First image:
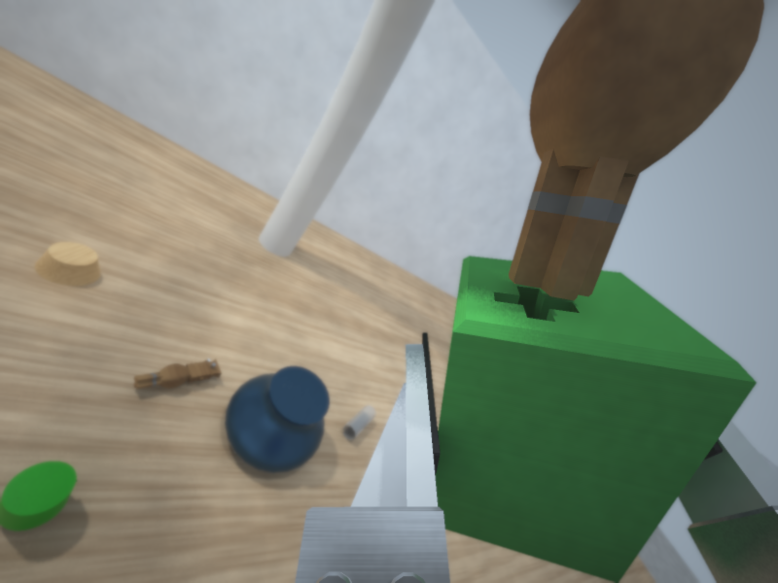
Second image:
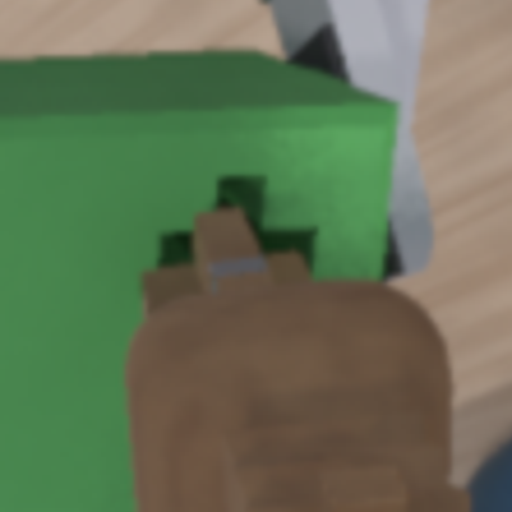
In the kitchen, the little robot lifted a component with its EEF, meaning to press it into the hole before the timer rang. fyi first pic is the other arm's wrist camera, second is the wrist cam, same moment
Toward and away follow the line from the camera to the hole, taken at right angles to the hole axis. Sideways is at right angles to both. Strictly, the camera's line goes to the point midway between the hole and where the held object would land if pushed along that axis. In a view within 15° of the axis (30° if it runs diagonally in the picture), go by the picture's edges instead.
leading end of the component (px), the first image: [547, 287]
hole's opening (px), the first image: [534, 301]
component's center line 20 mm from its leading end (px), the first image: [597, 141]
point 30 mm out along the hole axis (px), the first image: [599, 55]
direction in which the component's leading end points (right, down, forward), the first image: [-0.15, 0.94, 0.32]
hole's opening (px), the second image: [236, 253]
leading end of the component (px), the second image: [218, 281]
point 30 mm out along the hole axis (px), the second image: [371, 380]
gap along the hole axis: 2.0 mm
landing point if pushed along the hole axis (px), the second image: [212, 274]
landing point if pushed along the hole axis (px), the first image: [543, 299]

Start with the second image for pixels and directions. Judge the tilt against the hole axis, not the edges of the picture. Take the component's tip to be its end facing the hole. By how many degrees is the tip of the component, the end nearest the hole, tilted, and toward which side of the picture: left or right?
5° to the right

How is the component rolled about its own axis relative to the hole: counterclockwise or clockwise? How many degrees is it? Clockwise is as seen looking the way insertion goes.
7° counterclockwise

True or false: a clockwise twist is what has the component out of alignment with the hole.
False

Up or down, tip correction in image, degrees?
Down 7°

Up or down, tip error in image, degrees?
Up 7°

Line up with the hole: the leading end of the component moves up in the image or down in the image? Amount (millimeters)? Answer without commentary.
1.6 mm up

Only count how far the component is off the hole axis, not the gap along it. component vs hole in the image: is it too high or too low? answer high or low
low

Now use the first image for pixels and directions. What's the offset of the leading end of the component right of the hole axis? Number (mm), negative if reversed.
1.2

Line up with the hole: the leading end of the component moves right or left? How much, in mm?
1.2 mm left
